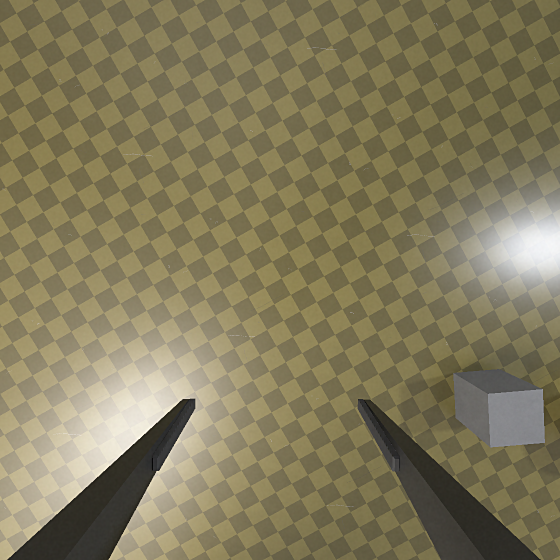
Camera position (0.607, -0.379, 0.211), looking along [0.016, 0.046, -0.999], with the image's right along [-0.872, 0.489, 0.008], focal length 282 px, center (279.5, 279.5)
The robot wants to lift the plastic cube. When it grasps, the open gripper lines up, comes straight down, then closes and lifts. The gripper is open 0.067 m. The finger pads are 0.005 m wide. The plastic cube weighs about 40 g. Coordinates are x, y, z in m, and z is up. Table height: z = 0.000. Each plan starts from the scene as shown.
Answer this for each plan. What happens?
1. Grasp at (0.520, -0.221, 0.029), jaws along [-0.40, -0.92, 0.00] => It's held firmly, and lifts cleanly.
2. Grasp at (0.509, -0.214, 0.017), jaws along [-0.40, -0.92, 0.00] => It's held firmly, and lifts cleanly.
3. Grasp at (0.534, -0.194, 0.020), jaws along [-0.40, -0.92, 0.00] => A finger hits the plastic cube on the way in.
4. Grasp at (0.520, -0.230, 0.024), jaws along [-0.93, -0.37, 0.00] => It slips out as the fingers close.
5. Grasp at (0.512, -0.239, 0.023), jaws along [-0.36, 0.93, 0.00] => It slips out as the fingers close.
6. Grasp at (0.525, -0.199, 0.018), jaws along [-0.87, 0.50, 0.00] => It slips out as the fingers close.
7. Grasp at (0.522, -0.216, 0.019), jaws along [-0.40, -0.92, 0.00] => It's held firmly, and lifts cleanly.
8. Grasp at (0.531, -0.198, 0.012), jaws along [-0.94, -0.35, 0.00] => A finger catches its edge, and pushes it aside.
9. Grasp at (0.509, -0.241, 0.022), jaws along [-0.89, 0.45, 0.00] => The fingers miss it, and close on air.
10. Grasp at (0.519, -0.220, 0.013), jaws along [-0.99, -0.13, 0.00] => It's held firmly, and lifts cleanly.
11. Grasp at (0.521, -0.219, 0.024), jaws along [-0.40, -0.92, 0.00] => It's held firmly, and lifts cleanly.
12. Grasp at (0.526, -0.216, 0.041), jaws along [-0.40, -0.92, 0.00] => The fingers miss it, and close on air.
